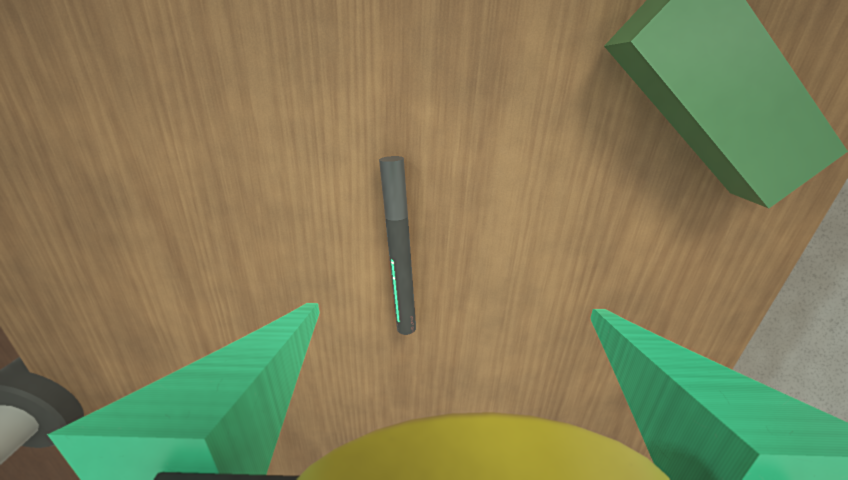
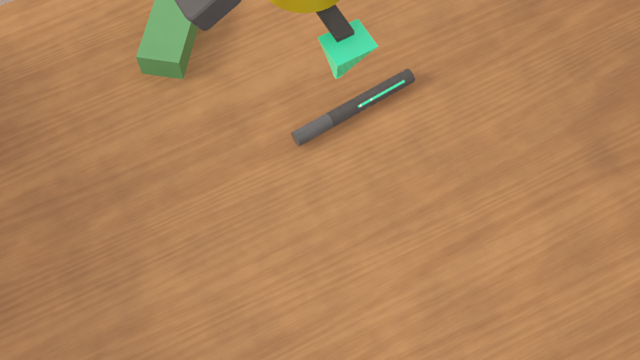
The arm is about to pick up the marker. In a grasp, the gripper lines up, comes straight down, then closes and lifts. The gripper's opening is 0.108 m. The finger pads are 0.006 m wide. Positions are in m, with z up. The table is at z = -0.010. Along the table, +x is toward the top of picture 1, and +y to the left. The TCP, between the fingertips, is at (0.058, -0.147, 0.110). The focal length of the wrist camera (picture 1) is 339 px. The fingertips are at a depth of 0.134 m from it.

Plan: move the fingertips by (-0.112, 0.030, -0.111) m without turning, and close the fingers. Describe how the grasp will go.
The fingers miss it, and close on air.

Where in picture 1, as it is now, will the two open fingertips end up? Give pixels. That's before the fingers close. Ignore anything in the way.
(341, 334) and (469, 337)

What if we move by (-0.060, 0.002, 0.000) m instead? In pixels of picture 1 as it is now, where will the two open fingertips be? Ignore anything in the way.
(330, 409) and (558, 415)

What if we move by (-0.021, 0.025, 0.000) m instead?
(267, 347) and (520, 353)
